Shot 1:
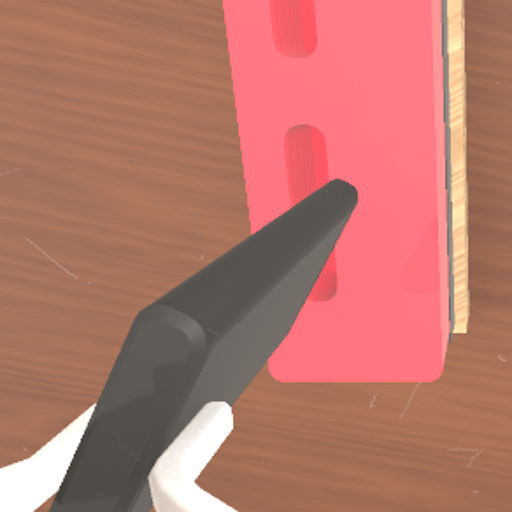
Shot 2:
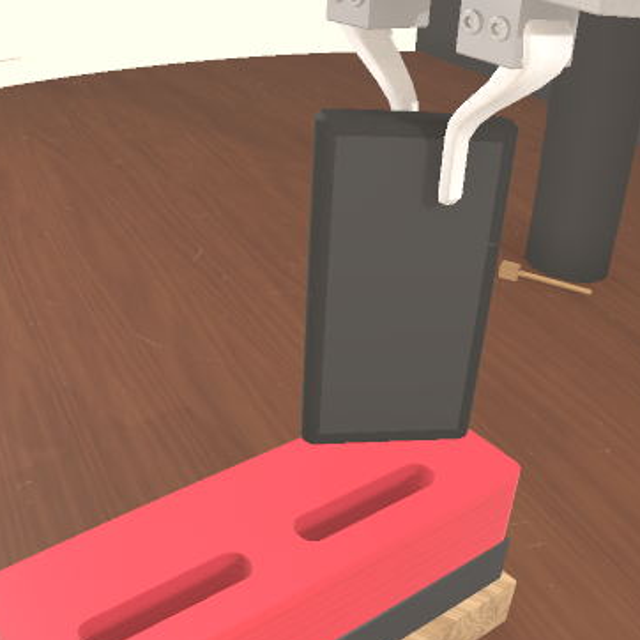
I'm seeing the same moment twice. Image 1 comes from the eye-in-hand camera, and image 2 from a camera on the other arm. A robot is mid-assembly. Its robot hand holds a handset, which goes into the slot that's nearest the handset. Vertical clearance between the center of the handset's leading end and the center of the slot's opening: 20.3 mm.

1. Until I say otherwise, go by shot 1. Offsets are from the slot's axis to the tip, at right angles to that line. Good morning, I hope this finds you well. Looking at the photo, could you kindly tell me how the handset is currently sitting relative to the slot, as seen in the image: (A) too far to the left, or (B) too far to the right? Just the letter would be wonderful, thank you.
B

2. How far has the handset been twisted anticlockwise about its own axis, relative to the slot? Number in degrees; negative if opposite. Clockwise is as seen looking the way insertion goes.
-31

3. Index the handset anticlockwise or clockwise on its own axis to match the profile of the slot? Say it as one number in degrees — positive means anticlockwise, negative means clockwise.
31

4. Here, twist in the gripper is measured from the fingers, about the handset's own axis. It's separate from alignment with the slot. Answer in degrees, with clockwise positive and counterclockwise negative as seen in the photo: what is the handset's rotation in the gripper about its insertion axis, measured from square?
+31°

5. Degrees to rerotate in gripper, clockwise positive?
-31°

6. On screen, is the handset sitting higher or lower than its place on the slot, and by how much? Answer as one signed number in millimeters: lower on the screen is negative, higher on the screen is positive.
-8 mm
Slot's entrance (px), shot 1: [311, 217]
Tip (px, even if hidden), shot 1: [307, 261]
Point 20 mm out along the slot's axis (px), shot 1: [292, 232]
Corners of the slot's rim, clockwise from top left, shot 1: [281, 124], [324, 124], [339, 301], [300, 301]
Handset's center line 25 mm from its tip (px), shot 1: [280, 289]
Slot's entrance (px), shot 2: [367, 500]
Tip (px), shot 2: [385, 435]
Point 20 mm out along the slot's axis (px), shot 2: [372, 450]
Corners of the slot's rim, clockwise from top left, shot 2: [285, 523], [417, 459], [442, 478], [310, 546]
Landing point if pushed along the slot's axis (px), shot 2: [379, 484]
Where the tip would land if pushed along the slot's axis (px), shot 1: [325, 243]
